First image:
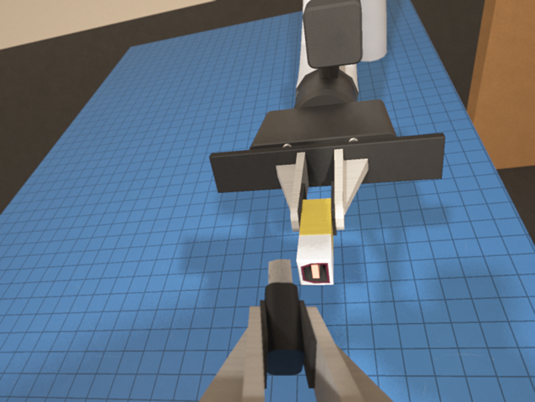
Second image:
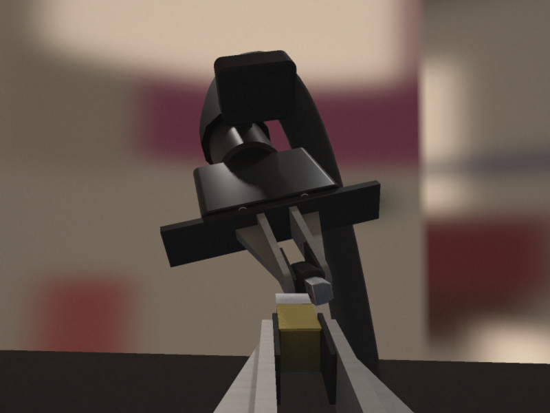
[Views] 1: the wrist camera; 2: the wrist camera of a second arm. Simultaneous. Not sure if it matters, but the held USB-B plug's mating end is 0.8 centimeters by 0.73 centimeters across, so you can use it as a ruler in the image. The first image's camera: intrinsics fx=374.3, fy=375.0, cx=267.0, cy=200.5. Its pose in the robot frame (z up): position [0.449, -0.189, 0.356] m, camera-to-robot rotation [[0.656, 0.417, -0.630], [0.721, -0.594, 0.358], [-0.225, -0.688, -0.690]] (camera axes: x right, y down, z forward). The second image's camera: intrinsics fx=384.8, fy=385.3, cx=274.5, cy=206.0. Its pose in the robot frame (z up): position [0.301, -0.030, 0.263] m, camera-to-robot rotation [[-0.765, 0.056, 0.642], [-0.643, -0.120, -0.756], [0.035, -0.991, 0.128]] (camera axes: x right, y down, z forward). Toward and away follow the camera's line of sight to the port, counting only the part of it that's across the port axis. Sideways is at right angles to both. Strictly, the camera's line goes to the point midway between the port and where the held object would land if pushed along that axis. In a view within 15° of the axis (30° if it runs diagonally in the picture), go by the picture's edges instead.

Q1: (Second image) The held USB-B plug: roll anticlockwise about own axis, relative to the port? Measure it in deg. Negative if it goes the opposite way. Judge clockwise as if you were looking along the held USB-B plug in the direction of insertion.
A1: -12.0

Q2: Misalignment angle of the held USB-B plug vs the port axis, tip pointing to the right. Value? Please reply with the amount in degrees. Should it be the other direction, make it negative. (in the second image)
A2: 9.0

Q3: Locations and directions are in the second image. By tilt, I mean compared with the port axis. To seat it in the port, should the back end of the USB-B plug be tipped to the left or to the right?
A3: right

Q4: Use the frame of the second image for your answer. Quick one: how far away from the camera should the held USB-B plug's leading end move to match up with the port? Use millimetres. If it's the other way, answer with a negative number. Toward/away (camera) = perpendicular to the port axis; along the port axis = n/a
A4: 1
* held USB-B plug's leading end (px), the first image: x=278, y=267
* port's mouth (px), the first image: x=315, y=273
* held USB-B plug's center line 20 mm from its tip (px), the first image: x=281, y=316
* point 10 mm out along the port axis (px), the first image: x=314, y=296
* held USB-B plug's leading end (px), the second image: x=323, y=293
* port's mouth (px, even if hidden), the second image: x=291, y=310
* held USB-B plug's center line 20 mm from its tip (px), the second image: x=308, y=282
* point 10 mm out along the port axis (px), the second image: x=289, y=302
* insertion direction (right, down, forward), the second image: [0.02, 0.04, -1.00]
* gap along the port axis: 2 mm
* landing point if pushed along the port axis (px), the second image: x=324, y=294
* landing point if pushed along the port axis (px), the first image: x=279, y=262

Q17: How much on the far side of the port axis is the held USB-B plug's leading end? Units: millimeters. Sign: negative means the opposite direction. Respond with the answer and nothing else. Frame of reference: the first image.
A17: -3

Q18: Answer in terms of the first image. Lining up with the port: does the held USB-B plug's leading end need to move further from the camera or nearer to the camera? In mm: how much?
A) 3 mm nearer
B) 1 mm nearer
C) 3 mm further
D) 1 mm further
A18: C
